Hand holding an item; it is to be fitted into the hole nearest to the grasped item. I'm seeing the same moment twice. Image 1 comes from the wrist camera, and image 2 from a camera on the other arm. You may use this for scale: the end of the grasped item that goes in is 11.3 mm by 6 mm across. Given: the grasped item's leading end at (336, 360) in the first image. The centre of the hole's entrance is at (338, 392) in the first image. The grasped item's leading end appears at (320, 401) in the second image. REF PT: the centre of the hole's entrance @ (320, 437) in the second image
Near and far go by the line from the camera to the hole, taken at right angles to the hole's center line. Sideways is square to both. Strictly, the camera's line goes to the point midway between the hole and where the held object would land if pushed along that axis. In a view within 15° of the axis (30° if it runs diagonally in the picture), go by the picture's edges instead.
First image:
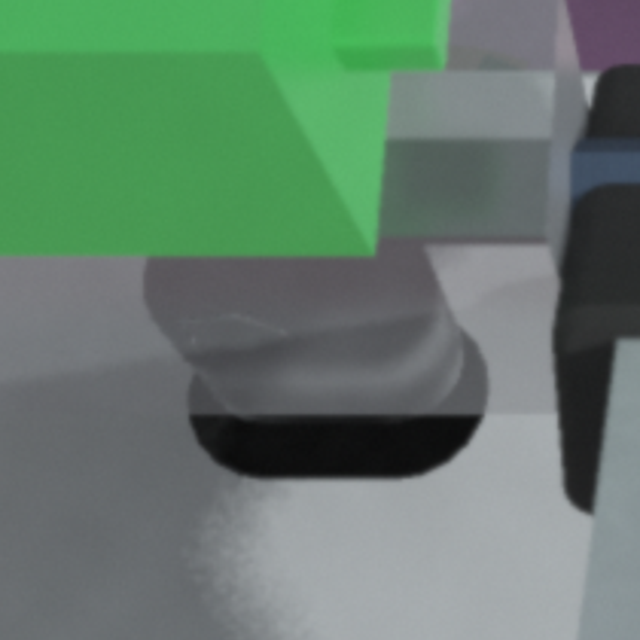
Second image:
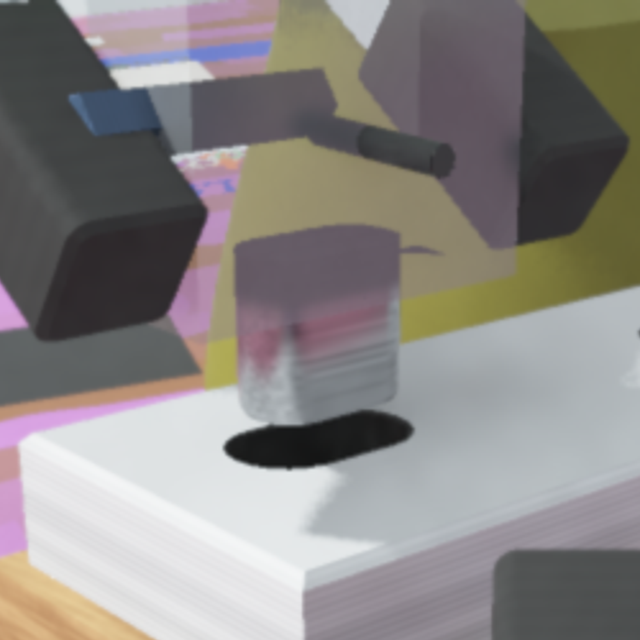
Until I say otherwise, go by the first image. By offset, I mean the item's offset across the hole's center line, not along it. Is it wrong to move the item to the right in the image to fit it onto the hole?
Yes
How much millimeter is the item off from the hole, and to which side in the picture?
0.6 mm to the right
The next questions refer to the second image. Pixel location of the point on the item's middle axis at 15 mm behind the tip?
(318, 163)
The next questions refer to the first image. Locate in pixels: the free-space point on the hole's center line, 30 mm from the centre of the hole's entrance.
(158, 101)
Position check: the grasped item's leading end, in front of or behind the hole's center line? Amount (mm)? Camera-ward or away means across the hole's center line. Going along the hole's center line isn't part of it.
0.2 mm behind
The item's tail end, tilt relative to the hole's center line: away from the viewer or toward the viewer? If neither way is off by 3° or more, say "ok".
ok
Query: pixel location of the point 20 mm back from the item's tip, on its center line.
(226, 176)
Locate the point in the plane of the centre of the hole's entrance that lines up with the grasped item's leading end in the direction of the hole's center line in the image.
(348, 380)
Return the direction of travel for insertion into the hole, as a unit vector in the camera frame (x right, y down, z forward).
[0.00, 0.41, 0.91]
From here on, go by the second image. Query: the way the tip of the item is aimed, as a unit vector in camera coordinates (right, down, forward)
[-0.04, 0.90, 0.43]
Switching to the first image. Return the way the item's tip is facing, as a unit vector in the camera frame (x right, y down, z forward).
[0.00, 0.41, 0.91]
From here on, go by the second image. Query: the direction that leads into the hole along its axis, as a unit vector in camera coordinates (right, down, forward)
[-0.04, 0.90, 0.43]
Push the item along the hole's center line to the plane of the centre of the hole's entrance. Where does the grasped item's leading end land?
(320, 441)
